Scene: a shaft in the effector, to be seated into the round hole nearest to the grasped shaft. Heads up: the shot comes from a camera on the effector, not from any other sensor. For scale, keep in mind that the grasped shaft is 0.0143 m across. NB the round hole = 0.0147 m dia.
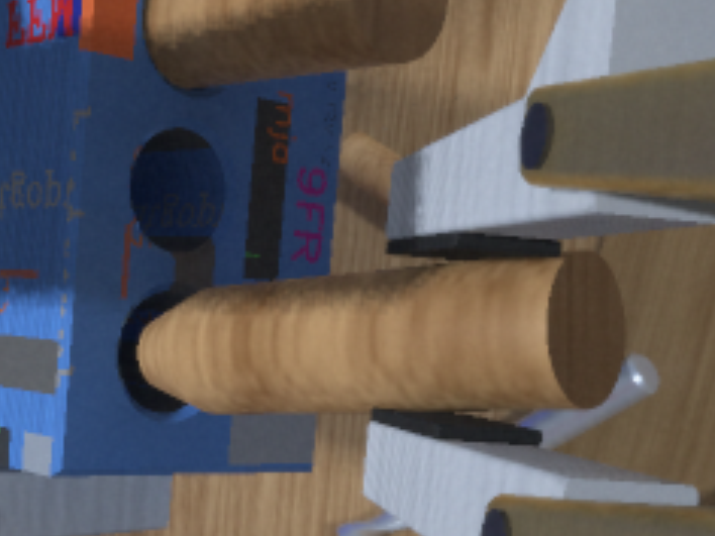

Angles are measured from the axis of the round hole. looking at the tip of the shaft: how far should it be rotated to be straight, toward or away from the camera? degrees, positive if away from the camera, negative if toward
+5°

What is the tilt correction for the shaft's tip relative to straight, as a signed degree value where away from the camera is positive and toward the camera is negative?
+5°

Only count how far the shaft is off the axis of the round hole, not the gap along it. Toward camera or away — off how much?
3.1 mm toward the camera.

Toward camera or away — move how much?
3.1 mm away from the camera.

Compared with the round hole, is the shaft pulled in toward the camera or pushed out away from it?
Pulled in

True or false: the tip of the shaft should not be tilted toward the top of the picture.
False
